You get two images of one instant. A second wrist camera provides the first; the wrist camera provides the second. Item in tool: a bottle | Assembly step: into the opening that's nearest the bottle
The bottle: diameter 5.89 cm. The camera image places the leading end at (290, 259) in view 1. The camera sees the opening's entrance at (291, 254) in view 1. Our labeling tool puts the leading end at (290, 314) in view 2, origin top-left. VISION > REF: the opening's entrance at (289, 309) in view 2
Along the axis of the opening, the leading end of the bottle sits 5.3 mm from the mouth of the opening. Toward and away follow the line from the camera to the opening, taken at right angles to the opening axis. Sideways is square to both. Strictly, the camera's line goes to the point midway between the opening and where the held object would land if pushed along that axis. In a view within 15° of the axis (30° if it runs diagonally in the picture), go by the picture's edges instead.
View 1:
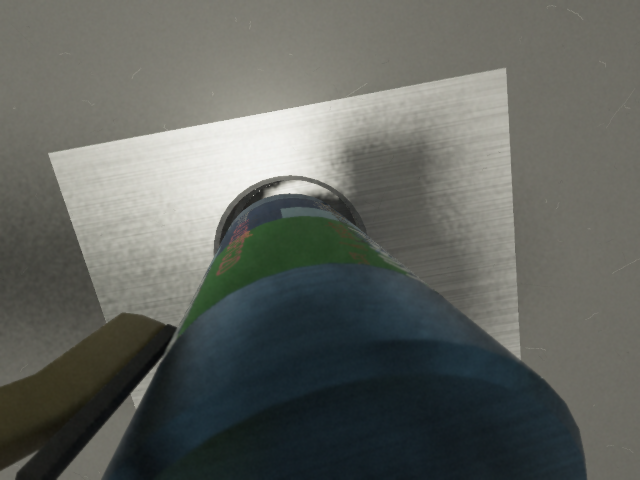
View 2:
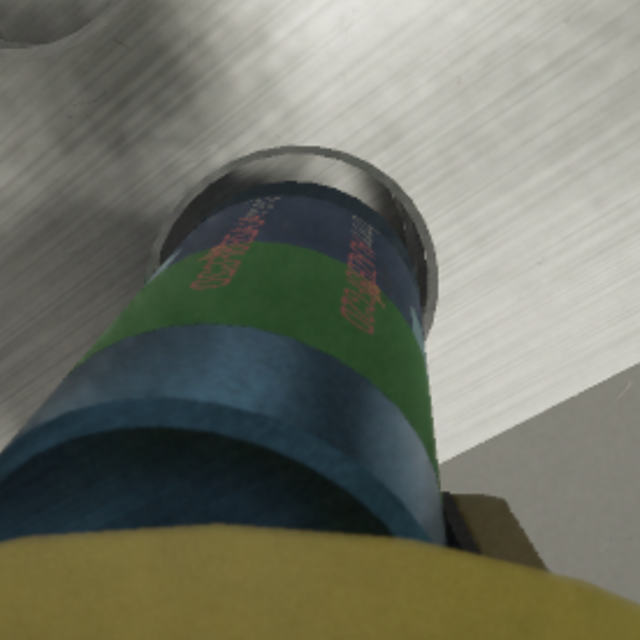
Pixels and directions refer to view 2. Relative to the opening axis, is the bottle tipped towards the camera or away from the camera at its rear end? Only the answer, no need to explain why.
Towards
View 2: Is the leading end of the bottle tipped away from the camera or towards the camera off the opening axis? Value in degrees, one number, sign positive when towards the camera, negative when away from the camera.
-3
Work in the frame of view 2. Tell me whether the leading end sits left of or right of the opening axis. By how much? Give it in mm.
0.0 mm
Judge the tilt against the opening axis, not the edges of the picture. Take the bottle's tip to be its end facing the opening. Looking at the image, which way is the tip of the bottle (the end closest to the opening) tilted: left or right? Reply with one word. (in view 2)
right
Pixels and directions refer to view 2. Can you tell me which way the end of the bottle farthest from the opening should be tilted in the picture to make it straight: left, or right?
Right
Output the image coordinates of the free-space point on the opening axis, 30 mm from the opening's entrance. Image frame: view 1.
(283, 275)
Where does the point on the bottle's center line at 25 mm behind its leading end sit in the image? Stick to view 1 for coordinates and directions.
(295, 282)
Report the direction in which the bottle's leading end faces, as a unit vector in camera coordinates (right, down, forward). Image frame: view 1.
[-0.18, -0.27, 0.95]
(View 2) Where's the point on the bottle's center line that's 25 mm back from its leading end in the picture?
(277, 356)
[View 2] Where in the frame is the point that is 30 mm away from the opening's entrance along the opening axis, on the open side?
(300, 360)
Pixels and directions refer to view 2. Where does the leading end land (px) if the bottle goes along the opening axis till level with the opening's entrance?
(288, 306)
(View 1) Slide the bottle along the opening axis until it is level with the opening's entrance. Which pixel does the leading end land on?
(291, 256)
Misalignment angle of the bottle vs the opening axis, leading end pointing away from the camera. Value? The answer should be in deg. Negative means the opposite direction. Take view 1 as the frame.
-1
